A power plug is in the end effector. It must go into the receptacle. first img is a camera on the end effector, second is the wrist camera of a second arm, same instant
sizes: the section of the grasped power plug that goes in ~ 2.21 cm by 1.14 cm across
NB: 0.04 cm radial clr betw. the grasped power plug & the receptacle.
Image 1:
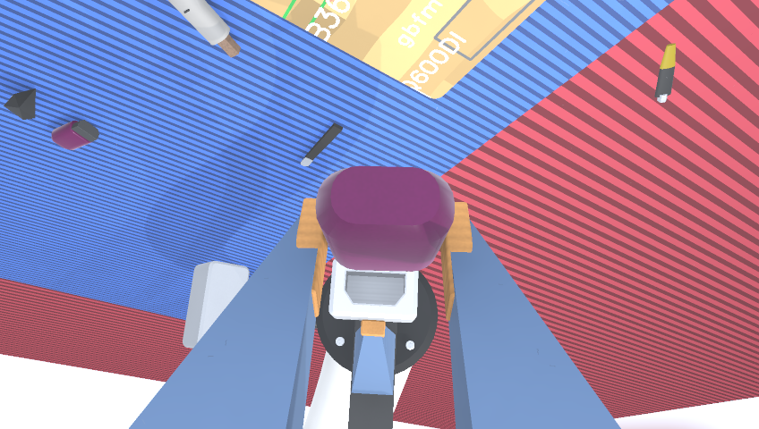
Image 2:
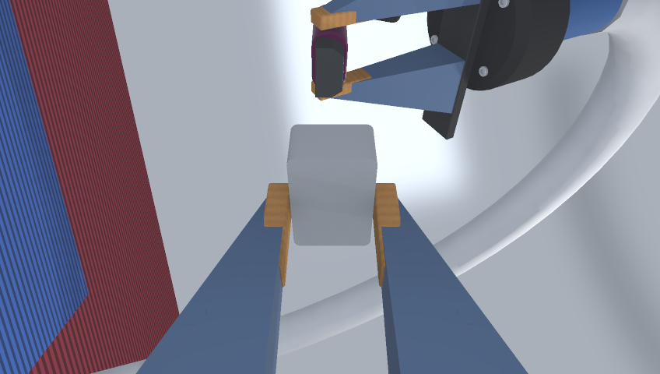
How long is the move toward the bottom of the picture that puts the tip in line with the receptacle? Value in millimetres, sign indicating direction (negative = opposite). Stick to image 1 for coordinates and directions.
1.2

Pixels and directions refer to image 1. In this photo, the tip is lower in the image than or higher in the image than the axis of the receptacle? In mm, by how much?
Higher, 1.2 mm

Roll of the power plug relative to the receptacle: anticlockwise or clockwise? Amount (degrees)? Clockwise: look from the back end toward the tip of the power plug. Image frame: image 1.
Anticlockwise, 1°

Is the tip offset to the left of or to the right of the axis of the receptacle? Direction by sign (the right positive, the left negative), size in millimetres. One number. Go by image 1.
3.2

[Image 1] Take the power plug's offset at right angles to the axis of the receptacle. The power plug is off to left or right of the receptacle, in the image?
Right

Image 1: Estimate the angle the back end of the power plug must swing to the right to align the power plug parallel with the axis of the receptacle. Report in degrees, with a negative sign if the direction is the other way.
0
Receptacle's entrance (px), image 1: (374, 288)
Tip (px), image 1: (384, 249)
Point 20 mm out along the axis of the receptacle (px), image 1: (374, 279)
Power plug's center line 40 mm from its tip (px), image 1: (385, 203)
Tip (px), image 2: (329, 74)
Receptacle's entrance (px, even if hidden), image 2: (332, 168)
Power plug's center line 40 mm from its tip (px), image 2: (329, 31)
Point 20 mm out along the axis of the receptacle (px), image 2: (332, 128)
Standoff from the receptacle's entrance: 61.2 mm
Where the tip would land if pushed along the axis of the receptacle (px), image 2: (328, 176)
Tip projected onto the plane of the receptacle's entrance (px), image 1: (383, 285)

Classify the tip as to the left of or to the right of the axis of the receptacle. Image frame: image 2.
Left

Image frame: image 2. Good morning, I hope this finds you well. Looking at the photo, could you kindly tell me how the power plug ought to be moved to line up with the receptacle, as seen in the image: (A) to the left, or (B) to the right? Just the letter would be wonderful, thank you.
B
